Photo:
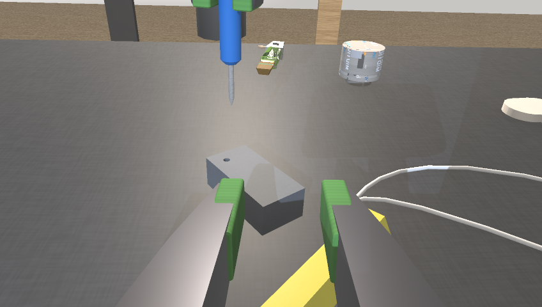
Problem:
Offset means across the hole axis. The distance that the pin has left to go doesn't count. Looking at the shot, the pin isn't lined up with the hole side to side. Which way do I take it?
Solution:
Left
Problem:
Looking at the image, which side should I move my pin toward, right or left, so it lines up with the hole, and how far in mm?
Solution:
Left, 3.0 mm
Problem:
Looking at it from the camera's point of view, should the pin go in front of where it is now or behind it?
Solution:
front
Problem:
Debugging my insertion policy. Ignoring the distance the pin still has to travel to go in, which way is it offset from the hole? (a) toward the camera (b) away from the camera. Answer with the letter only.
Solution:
b
